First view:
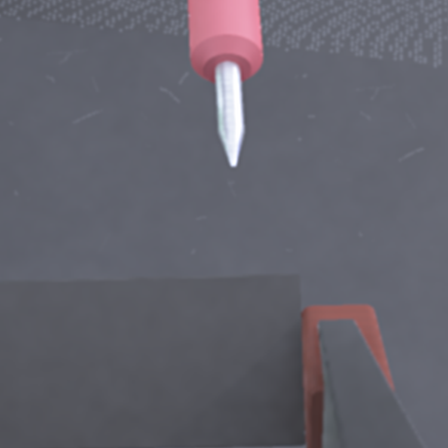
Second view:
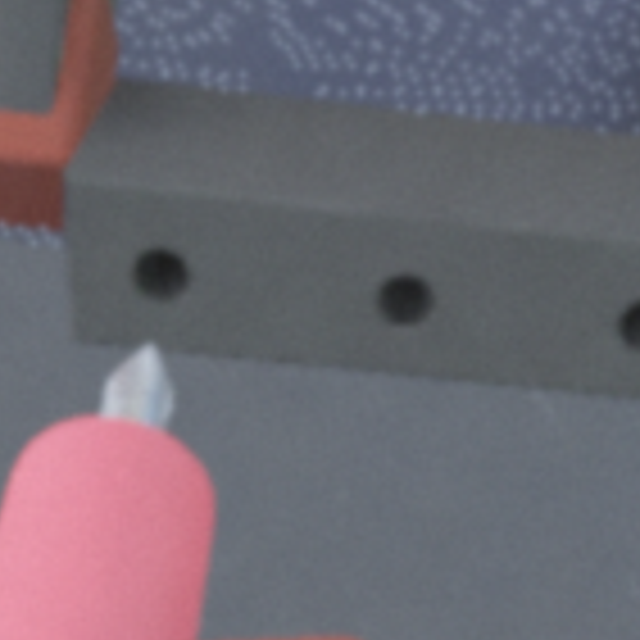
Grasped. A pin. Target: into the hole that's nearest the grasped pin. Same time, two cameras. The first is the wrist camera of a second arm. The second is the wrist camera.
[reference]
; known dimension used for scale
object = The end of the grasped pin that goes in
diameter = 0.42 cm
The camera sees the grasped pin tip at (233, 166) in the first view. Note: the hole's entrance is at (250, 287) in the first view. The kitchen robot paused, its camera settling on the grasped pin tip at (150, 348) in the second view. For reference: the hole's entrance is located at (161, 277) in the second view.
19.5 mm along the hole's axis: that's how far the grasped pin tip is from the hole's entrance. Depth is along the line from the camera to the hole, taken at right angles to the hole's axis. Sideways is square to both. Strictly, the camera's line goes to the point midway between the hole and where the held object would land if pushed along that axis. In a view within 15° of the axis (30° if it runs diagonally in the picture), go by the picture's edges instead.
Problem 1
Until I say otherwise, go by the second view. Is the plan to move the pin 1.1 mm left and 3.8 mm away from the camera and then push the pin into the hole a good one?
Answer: Not yet. Tilt the pin's rear end 4° left, pivoting on its tip. Then make that move, and push it straight in.
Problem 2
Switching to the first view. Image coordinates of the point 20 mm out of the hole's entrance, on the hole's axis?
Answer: (248, 172)
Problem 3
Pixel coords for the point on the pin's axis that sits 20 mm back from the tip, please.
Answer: (226, 62)
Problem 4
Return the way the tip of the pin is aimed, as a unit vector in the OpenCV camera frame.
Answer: [0.07, 0.96, -0.26]
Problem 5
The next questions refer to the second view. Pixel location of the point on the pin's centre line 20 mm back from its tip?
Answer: (114, 500)
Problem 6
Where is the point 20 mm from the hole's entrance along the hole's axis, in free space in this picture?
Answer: (116, 388)
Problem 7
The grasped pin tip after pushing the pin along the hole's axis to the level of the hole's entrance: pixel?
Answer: (191, 242)
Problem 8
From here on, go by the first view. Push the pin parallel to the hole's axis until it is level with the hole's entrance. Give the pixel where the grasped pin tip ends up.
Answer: (234, 282)
